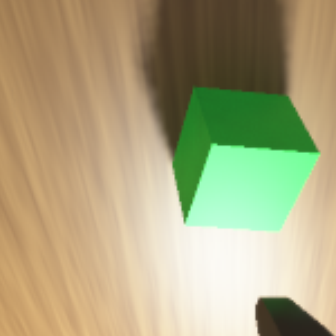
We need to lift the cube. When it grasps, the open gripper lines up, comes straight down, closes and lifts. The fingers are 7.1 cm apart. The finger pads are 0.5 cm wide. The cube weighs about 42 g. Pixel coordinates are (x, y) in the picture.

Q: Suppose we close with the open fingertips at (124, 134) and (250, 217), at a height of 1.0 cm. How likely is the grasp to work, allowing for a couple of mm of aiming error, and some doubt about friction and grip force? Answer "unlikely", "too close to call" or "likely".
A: unlikely
